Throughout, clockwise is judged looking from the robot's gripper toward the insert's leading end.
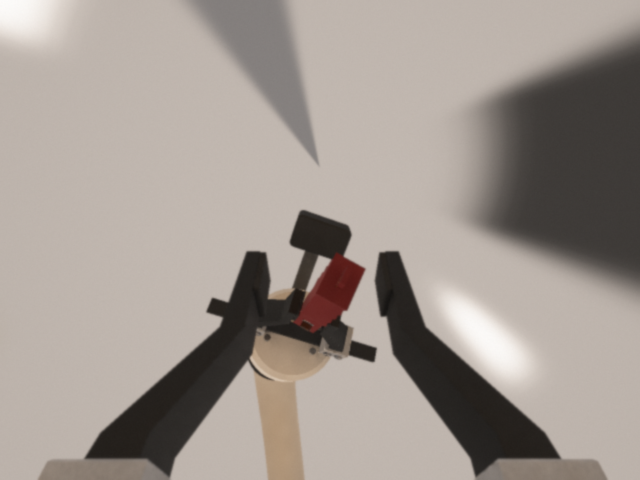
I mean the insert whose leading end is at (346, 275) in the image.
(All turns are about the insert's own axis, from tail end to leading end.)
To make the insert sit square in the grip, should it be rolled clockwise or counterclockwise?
Clockwise

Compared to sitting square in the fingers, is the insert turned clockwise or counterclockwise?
Counterclockwise
